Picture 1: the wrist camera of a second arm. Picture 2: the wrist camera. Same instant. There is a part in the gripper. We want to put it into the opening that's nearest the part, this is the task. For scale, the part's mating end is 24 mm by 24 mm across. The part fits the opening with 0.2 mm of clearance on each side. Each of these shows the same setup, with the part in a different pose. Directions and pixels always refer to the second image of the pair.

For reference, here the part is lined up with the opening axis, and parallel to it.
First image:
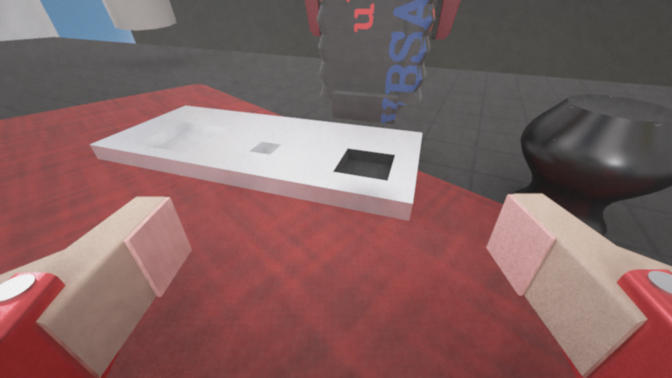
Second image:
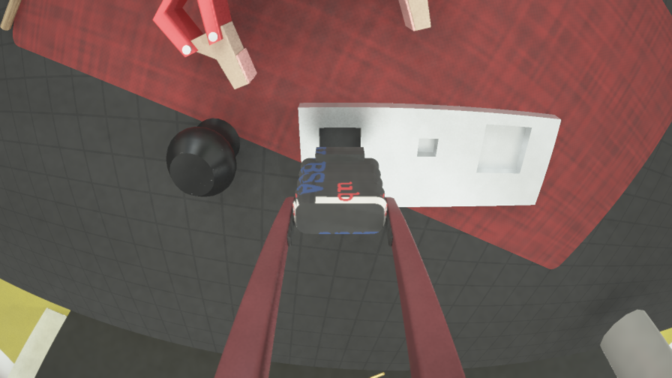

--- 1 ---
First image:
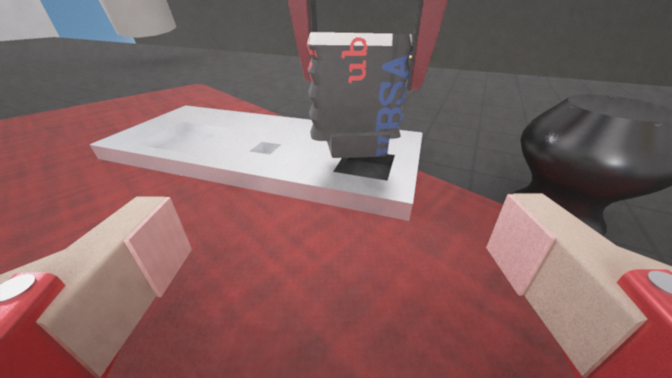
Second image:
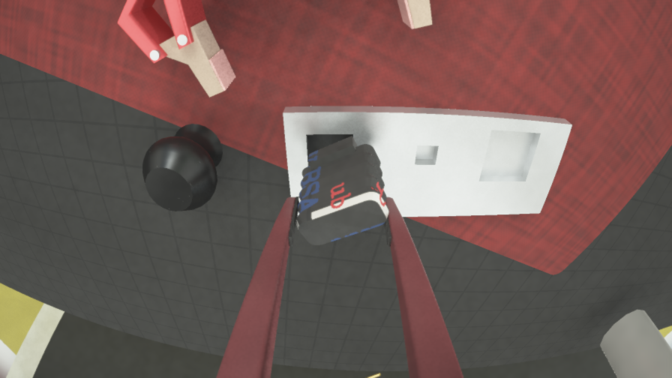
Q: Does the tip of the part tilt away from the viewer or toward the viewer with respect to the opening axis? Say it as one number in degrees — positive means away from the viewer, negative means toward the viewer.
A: -5.0

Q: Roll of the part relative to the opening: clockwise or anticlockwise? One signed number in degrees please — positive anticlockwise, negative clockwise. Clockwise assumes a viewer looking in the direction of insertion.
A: 25.9

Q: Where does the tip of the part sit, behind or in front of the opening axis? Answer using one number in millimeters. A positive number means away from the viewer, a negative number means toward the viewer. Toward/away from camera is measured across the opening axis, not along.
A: 0

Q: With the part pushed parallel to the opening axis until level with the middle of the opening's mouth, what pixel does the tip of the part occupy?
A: [340, 154]

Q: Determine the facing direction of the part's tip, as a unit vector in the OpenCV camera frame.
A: [-0.01, -0.64, 0.76]

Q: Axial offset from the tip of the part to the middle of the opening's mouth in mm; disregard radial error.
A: 7 mm

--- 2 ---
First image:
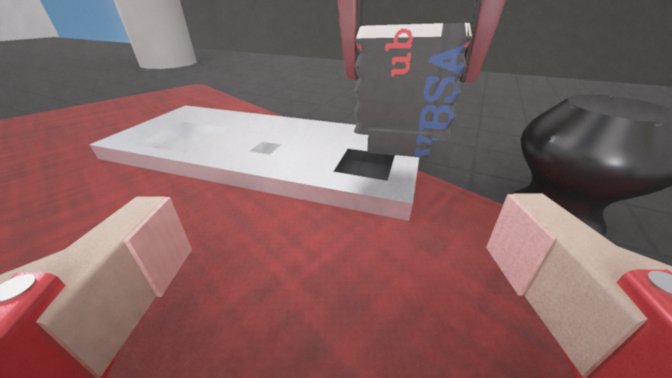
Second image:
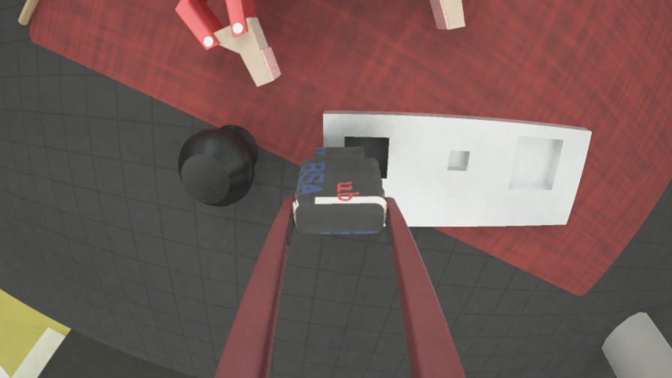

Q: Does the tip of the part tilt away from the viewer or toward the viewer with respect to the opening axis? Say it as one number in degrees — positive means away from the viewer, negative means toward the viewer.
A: -6.8

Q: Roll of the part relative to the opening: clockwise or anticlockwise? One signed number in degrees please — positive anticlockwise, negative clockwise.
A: 0.9

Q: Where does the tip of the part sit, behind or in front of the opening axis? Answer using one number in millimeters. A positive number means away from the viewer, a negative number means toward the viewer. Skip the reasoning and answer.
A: 1

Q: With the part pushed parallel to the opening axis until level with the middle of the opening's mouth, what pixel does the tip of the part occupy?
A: [340, 160]

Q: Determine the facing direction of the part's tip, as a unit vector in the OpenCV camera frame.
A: [0.00, -0.53, 0.85]

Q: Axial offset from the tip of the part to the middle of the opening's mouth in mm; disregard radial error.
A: 10 mm

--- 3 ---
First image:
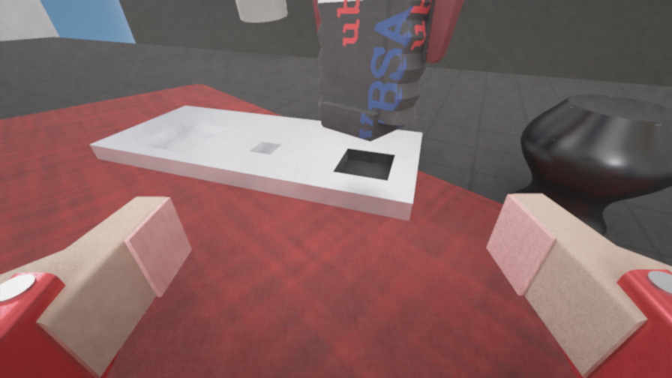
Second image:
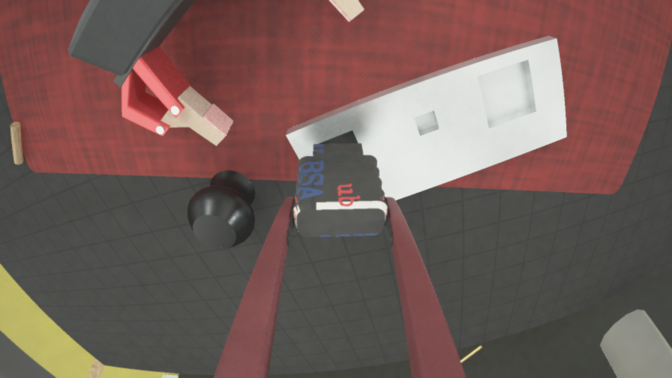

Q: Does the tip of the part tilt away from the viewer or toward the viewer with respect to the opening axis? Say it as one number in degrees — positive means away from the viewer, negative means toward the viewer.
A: -4.6

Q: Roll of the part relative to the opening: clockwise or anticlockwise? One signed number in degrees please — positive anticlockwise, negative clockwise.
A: -23.2

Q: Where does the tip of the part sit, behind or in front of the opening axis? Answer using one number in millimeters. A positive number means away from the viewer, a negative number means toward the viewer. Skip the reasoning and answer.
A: -7

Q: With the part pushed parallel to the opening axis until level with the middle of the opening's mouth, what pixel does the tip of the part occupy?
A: [337, 145]

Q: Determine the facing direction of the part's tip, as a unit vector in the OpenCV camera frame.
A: [-0.04, -0.62, 0.78]

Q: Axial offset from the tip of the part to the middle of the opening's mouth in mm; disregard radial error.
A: 20 mm
